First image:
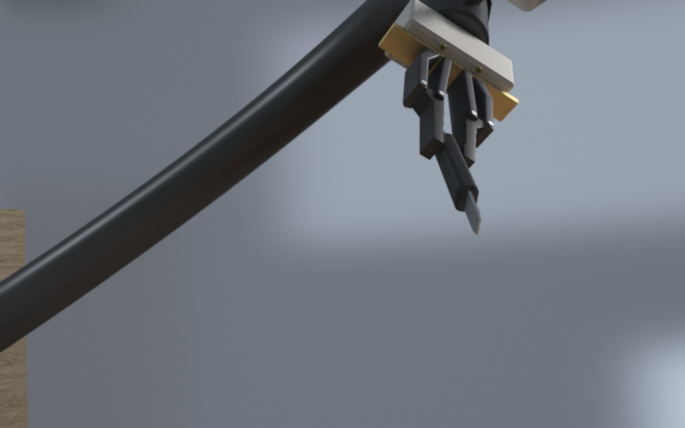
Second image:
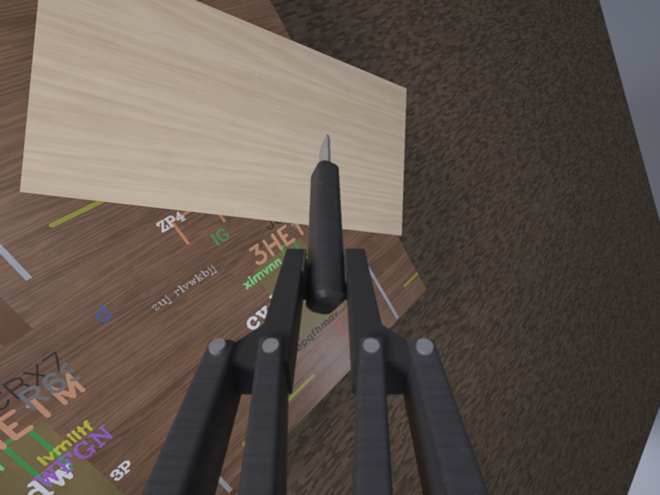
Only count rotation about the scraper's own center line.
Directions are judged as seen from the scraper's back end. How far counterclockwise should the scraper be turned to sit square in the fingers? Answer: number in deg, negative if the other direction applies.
27
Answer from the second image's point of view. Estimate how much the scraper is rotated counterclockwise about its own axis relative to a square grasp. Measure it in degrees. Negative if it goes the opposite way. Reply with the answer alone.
-27
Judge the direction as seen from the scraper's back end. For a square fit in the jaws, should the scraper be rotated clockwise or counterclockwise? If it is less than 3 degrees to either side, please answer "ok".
counterclockwise
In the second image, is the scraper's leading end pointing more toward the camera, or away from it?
away
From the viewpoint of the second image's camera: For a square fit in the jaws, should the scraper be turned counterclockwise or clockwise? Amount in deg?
27 degrees counterclockwise
